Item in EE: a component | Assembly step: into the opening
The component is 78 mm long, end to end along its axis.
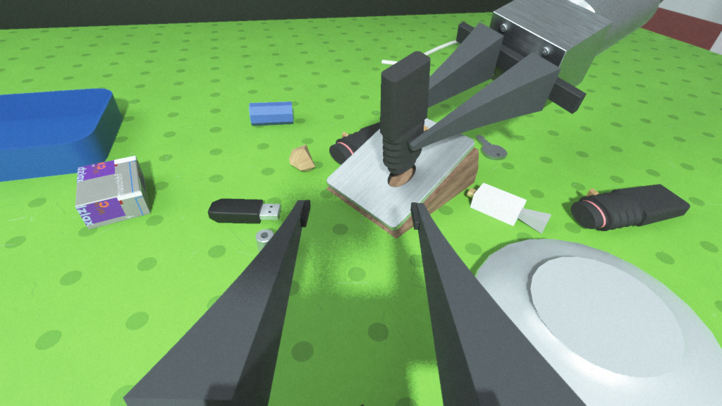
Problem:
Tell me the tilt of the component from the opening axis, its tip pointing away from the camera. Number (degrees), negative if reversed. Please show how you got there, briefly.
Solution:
If it were straight, the component would be seen about 41° from end-on
It's seen about 39° from end-on
Its tail end leans 41 - 39 = 2° nearer to the camera, so its tip points further from the camera
So: 2
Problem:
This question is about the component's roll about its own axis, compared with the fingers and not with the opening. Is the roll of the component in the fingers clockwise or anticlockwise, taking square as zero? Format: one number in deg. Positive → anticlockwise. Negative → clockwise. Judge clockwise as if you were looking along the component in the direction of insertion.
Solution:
4
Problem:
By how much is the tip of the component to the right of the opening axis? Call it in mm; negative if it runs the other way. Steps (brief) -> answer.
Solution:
Tip at (402, 163), opening at (401, 174)
Gap along the axis ≈ 9.1 mm
Pushed straight in, it lands at (403, 171)
Its miss has a component of 2.8 px to the right
Scale that way ≈ 1.43 px/mm
Offset = 2.8 / 1.43 = 2.0 mm
So: 2.0
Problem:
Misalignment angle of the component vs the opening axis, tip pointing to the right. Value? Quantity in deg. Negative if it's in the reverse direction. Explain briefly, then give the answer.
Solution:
Tip at (402, 163)
50 mm back along its center line: (404, 107)
If it were straight, that would be at (389, 108)
The difference has a component of 14.4 px to the right
At about 1.76 px/mm, that's 14.4 / 1.76 = 8.2 mm
Its tail end leans asin(8.2 / 50) = 9° that way, so its tip points to the left
So: -9
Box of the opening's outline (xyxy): [388, 162, 415, 186]
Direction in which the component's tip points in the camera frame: [0.07, 0.55, 0.84]
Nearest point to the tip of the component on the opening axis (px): (399, 166)
